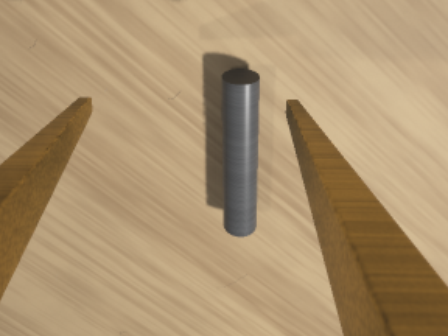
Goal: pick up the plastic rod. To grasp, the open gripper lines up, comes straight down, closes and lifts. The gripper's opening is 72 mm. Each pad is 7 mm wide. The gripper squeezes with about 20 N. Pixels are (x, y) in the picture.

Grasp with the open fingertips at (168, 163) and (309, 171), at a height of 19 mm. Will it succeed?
No
